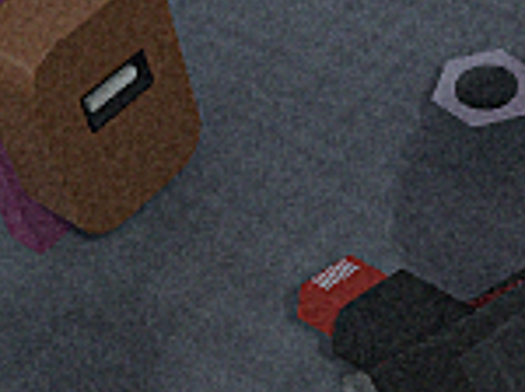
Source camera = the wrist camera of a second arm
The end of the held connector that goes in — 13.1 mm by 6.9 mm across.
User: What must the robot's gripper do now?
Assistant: Twist the held connector 20 degrees anticlockwise, as seen from its rear end. Shift the held connector 12 mm toward the top of the picture and 21 mm toward the viewer. Then slide it straight in.
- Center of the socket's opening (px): (117,91)
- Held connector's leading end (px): (323,284)
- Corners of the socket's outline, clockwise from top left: (83,99), (140,53), (149,82), (94,129)
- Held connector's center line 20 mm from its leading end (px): (414,336)
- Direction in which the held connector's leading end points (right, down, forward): [-0.83, -0.41, 0.37]
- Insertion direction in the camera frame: [-0.83, -0.41, 0.37]
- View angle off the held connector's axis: 61 degrees
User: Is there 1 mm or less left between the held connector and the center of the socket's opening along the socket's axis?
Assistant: No
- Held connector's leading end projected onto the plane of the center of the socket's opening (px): (147,184)
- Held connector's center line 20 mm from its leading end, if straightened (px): (414,336)
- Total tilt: 0 degrees
